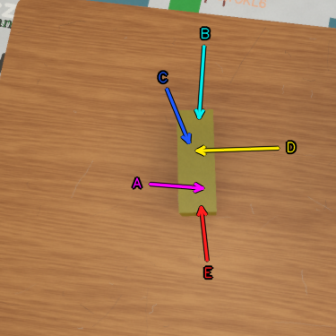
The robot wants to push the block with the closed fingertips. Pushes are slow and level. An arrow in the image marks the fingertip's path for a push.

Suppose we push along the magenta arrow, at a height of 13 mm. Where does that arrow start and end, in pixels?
From [150, 184] to [202, 188]

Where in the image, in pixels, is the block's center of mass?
[197, 164]

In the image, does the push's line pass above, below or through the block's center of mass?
Below it

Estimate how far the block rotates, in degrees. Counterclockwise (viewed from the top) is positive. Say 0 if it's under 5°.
32
